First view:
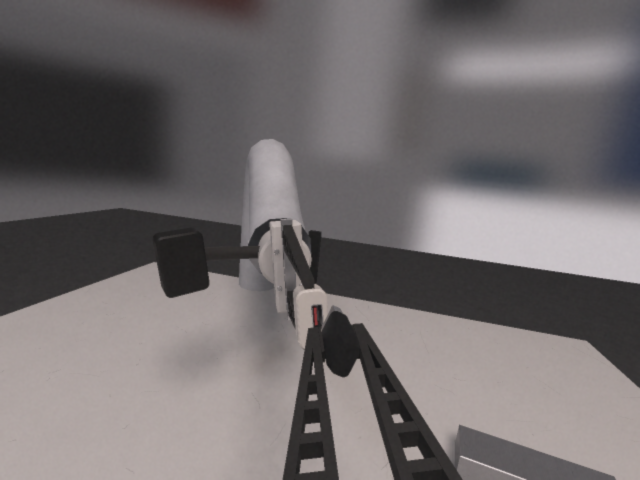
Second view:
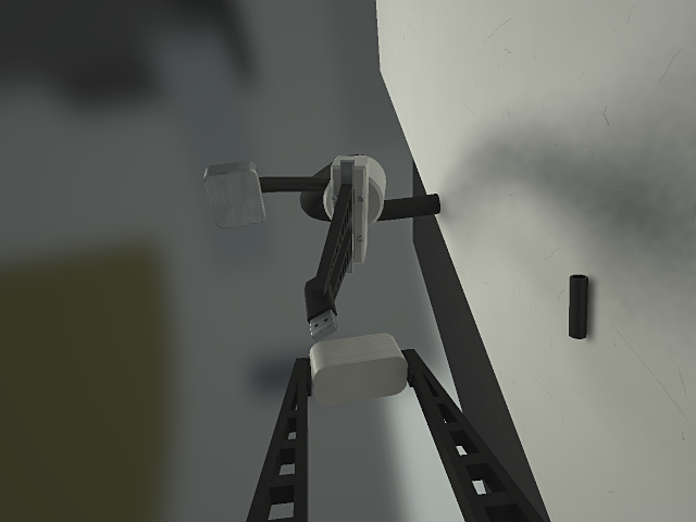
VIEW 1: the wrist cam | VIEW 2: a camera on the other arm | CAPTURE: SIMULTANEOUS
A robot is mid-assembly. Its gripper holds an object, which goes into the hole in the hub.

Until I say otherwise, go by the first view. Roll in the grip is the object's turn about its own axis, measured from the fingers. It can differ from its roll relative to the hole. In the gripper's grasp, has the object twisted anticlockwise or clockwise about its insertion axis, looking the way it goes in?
Clockwise
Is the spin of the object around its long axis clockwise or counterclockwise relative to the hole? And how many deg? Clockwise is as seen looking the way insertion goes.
clockwise, 30°
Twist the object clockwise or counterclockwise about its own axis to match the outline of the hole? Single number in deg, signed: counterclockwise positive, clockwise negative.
30
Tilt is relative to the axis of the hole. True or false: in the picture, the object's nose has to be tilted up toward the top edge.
False
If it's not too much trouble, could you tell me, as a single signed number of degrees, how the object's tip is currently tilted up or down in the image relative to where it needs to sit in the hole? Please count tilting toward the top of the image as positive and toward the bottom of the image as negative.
+2°
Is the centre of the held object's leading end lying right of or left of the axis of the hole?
right
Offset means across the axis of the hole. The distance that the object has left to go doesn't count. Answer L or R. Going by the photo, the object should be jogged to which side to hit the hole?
L
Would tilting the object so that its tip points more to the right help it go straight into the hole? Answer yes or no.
no
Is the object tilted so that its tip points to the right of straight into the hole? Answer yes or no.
yes
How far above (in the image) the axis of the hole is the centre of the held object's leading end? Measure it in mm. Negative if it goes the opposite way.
6.3
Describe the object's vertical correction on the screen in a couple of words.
Move it down
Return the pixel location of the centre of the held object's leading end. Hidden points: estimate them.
(331, 317)
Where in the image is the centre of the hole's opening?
(317, 316)
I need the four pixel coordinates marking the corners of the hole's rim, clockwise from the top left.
(312, 305), (321, 304), (323, 327), (313, 328)
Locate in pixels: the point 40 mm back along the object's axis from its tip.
(343, 354)
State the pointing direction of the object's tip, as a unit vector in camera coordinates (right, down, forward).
[-0.08, -0.09, 0.99]
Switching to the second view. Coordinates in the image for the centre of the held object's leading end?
(325, 333)
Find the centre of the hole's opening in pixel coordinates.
(348, 359)
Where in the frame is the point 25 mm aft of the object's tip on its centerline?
(319, 302)
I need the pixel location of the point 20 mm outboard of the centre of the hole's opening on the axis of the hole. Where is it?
(339, 332)
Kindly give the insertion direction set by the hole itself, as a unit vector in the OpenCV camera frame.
[0.19, 0.37, -0.91]
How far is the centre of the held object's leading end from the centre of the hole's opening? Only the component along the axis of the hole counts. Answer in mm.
24.0 mm
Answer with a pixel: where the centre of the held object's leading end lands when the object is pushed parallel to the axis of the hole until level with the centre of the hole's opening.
(333, 367)
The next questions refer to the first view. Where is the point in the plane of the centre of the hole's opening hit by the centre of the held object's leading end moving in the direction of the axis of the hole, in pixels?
(321, 305)
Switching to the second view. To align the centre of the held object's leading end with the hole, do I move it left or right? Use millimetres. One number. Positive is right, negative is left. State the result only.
6.5
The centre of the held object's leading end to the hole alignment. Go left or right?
right
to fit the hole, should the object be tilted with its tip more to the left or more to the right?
right
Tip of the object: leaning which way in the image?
Left
